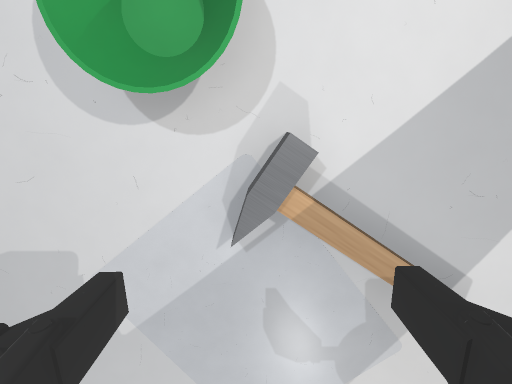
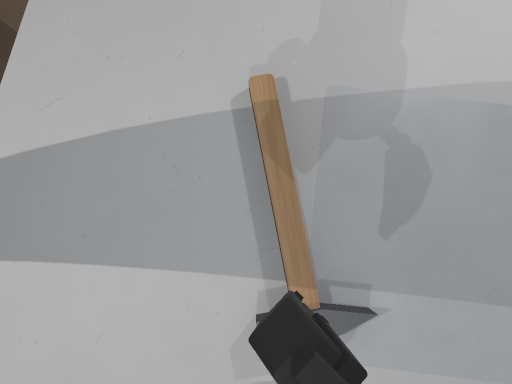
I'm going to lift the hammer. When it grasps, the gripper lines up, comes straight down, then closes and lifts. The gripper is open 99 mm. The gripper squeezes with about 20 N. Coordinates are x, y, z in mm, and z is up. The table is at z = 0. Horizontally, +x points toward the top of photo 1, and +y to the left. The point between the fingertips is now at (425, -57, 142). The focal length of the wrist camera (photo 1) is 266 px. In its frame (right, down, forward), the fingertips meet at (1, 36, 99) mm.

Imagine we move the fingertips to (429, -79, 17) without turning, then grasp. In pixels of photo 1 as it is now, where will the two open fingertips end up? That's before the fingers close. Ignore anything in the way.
(224, 196) and (344, 193)

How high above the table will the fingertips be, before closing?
17 mm

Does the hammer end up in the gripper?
Yes.

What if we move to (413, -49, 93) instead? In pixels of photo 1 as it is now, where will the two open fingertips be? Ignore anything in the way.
(155, 258) and (331, 255)

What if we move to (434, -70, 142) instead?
(160, 271) and (433, 265)

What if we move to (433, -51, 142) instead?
(107, 274) and (379, 269)
